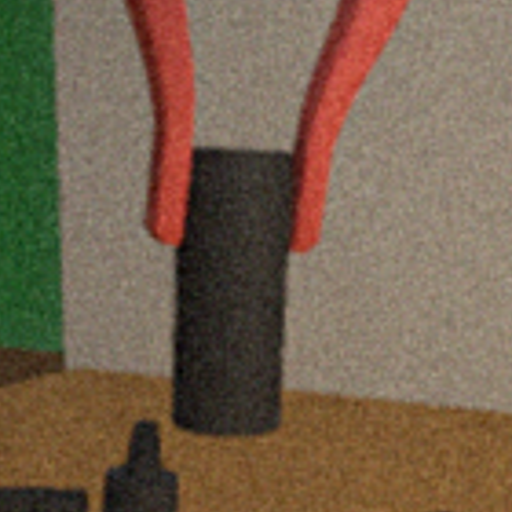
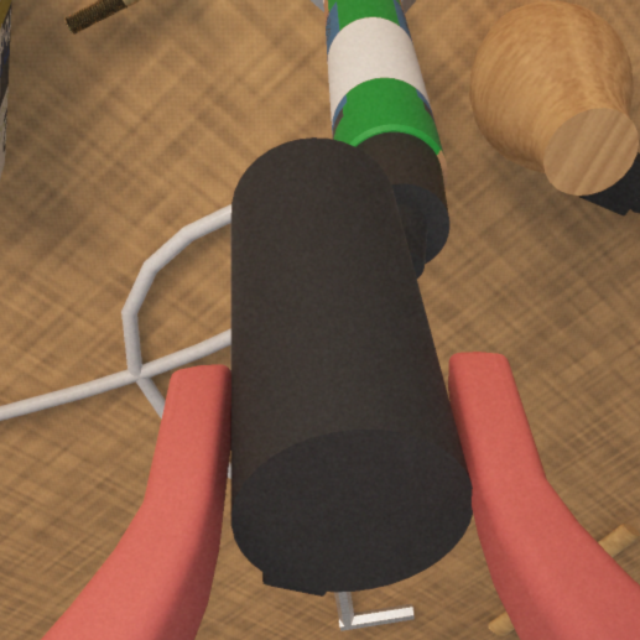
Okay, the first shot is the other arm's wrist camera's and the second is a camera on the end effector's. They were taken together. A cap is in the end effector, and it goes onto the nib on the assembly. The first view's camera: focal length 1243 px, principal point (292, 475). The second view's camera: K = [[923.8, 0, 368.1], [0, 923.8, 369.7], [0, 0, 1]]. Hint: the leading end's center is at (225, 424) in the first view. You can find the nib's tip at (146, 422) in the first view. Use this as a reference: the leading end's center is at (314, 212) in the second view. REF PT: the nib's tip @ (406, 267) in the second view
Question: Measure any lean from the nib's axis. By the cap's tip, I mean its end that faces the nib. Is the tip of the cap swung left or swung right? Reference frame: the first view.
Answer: It's swung right.

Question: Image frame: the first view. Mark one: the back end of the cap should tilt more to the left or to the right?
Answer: right

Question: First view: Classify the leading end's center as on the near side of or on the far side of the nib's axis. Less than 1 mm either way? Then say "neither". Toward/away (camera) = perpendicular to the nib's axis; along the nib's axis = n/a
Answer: Near side

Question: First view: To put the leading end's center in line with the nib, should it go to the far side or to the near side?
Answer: Far side

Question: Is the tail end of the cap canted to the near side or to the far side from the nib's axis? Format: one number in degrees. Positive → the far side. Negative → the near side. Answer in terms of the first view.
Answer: 1
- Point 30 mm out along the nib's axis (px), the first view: (160, 253)
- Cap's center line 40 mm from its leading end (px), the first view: (233, 189)
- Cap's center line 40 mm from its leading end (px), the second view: (346, 459)
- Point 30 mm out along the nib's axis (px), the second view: (434, 427)
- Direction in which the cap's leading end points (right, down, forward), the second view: [-0.11, -0.64, 0.76]
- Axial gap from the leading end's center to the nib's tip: 2 mm
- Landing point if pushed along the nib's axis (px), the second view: (313, 202)
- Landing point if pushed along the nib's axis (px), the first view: (224, 437)

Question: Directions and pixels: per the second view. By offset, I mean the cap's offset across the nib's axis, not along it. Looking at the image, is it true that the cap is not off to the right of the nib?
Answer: Yes

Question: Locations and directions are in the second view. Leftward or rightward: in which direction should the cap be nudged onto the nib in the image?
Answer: Rightward

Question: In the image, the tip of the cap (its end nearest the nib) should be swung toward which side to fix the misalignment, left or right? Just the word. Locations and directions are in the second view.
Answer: right
